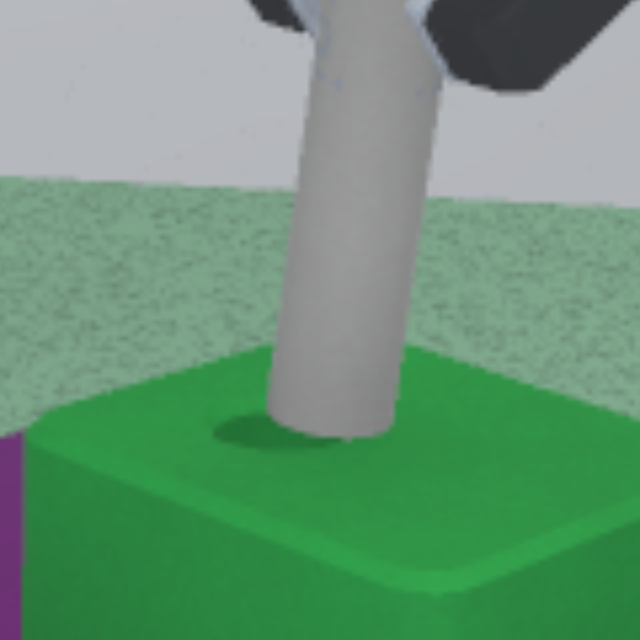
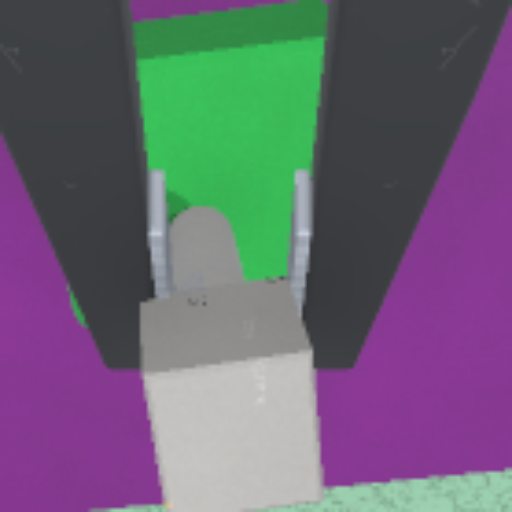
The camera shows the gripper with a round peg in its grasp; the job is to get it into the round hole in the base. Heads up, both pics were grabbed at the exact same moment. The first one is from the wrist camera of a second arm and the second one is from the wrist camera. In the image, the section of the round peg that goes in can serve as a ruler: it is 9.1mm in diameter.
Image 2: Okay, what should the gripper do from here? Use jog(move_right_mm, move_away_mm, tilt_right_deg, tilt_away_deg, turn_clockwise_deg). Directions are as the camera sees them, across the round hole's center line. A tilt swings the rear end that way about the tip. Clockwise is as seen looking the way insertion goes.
jog(-5.8, 0.4, -4, 4, 0)
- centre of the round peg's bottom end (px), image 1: (329, 413)
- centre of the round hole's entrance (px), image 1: (279, 422)
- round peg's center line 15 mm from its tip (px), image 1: (357, 215)
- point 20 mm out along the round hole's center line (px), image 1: (289, 159)
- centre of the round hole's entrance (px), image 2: (158, 232)
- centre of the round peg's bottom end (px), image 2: (200, 240)
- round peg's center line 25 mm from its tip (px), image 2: (212, 305)
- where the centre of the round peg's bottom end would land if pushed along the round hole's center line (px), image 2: (200, 233)
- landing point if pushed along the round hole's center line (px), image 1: (328, 445)

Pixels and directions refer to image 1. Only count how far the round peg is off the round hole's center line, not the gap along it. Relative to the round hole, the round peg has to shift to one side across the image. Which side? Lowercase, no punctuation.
left
